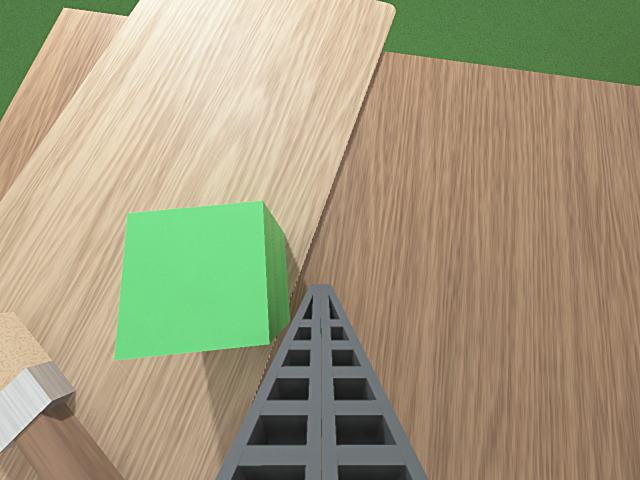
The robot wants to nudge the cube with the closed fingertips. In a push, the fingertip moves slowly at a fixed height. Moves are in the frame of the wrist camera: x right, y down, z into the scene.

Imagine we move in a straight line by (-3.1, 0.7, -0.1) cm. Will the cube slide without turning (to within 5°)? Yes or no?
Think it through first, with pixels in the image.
The push goes from (320, 293) to (258, 309).
In the image, it goes mostly left.
The center of mass is at (224, 277). Projected to the push's height, it's at (217, 277).
The push's line passes below the center of mass.
Pushing left, below the center of mass, turns it clockwise.
Answer: No
